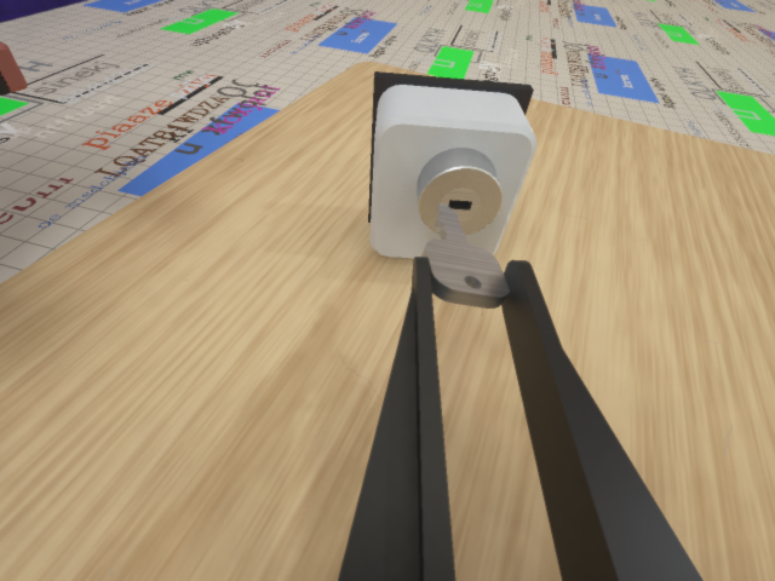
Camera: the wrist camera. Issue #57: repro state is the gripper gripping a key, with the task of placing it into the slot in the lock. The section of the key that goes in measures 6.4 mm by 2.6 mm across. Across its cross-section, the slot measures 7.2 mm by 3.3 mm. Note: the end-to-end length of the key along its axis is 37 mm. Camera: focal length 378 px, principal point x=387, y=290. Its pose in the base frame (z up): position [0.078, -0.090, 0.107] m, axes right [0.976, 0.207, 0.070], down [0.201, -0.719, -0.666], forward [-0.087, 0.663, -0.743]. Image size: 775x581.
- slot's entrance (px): x=460, y=205
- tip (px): x=441, y=208
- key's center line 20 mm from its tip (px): x=456, y=250
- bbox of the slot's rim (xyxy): [447, 199, 472, 210]
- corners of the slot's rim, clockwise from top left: x=449, y=199, x=472, y=201, x=470, y=210, x=447, y=208
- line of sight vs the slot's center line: 36 deg
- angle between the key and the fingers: 8 deg
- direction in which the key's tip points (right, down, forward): [-0.07, -0.67, 0.74]
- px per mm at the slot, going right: 3.3
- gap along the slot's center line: 0.0112 m
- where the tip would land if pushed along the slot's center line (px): x=438, y=185
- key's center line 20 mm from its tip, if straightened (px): x=447, y=256
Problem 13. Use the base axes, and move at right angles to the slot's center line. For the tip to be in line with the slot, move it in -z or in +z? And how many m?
0.0063 m -z
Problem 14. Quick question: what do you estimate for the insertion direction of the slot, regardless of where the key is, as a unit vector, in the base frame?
[-0.19, 0.98, 0.00]
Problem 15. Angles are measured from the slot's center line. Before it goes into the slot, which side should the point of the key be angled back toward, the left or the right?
It should be angled back toward the right.
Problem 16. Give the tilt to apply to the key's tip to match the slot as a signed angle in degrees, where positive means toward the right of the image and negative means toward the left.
+7°
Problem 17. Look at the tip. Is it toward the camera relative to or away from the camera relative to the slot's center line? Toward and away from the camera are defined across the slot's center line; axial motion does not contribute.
toward
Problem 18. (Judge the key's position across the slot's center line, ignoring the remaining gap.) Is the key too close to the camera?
Yes.
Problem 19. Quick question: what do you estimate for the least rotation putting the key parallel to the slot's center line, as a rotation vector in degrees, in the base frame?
[6, 1, -5]
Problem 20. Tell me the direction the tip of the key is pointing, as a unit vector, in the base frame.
[-0.27, 0.96, -0.10]
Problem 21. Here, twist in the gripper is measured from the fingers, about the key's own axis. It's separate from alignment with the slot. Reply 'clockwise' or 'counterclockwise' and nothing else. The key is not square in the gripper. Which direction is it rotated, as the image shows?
clockwise
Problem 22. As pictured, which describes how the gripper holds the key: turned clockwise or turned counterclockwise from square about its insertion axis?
It's held turned clockwise from square.
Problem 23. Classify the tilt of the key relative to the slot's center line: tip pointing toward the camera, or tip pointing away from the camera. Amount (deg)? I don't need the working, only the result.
4 deg away
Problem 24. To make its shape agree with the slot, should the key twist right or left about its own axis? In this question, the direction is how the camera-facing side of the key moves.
left
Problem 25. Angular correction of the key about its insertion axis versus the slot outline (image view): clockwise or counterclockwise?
counterclockwise
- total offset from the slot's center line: 0.0100 m
